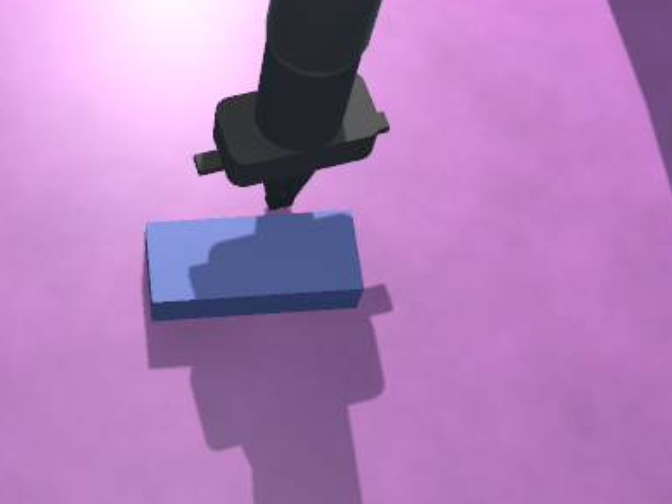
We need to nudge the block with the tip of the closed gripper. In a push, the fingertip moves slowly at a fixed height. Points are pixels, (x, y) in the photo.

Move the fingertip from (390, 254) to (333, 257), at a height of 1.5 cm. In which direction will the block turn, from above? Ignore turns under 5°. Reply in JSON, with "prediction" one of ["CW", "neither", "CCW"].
{"prediction": "neither"}

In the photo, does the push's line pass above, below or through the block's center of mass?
Through it

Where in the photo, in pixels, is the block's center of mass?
(251, 265)

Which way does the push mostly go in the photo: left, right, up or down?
left
